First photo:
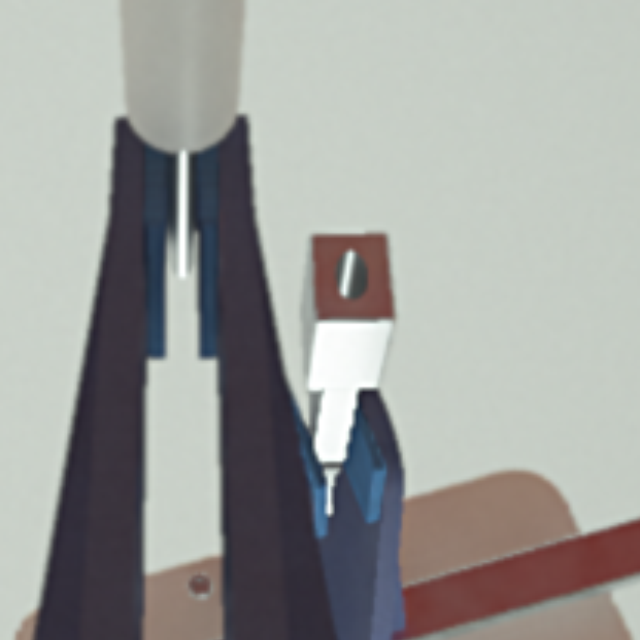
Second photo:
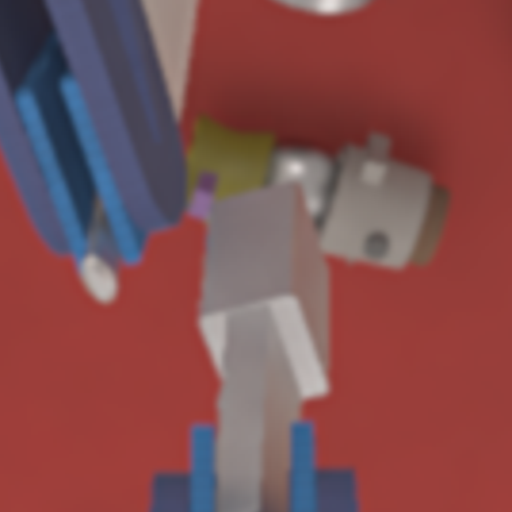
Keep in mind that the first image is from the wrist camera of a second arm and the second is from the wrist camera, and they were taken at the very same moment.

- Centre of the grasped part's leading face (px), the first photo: (352, 275)
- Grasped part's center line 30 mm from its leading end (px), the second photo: (258, 471)
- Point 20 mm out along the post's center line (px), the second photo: (71, 428)
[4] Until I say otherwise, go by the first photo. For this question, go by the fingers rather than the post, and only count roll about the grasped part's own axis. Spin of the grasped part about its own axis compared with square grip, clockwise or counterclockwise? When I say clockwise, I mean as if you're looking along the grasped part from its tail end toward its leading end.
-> Counterclockwise
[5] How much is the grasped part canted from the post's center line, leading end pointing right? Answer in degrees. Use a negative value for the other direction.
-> -1
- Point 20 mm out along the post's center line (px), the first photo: (180, 346)
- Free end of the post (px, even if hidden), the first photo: (180, 258)
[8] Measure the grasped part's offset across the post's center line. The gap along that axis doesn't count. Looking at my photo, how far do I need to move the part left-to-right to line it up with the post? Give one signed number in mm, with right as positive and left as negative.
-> -17.4 mm
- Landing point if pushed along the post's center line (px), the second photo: (271, 227)
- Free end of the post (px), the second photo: (97, 284)
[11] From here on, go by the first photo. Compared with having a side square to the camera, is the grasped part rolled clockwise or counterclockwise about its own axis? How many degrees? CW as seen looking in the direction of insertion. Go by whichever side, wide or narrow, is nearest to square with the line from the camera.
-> Clockwise, 12°
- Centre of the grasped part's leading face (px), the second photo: (270, 238)
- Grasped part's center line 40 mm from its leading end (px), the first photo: (324, 429)
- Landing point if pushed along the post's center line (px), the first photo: (353, 267)
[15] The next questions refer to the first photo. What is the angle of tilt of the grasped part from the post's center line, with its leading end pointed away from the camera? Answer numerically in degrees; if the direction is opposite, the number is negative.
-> -1
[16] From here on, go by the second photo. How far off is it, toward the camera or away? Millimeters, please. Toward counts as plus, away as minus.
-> +8.6 mm
